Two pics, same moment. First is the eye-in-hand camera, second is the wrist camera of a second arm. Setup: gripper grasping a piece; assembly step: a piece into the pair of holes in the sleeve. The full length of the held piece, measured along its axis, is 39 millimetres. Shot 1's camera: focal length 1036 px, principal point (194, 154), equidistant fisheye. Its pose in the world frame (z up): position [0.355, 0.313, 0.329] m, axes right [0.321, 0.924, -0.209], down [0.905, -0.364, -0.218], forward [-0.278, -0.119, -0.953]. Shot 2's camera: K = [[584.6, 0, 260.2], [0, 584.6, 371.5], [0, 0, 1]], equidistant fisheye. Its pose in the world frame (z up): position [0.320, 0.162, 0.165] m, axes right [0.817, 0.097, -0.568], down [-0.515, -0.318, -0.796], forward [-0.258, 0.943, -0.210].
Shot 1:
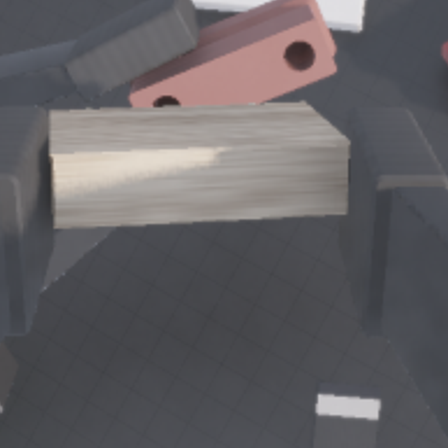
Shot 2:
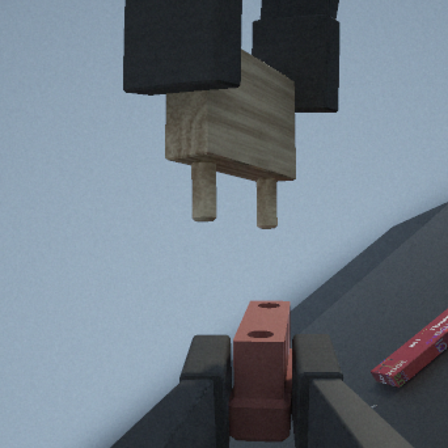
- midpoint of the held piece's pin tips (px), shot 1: (169, 119)
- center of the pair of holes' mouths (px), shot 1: (232, 83)
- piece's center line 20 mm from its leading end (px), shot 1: (185, 149)
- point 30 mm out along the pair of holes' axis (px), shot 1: (236, 136)
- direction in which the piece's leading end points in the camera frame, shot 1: [-0.14, -0.26, 0.96]
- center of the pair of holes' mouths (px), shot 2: (265, 318)
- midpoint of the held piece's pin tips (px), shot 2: (238, 224)
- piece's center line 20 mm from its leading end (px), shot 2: (237, 137)
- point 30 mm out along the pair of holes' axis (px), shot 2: (264, 196)
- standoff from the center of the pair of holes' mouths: 24.1 mm
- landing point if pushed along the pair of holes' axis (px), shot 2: (240, 329)
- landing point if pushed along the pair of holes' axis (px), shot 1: (174, 79)

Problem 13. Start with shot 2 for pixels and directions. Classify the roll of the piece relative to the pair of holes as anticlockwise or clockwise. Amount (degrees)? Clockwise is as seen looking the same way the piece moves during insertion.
23° clockwise

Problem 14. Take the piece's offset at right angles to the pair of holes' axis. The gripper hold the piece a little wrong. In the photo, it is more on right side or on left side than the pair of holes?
Left side

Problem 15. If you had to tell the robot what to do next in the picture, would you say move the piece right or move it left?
I'd say move it right.

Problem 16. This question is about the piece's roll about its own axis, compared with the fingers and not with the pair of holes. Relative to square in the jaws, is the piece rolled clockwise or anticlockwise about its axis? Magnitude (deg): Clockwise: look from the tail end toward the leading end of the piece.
0°

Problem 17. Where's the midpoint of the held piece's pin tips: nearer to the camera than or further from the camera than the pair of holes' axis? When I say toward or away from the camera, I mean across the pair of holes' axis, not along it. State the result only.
nearer

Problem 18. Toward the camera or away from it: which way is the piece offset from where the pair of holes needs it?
Toward

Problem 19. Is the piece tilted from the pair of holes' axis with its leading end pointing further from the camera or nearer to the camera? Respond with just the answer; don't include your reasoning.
nearer

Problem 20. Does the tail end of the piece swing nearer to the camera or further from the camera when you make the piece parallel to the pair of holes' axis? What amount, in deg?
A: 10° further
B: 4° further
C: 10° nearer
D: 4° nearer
C
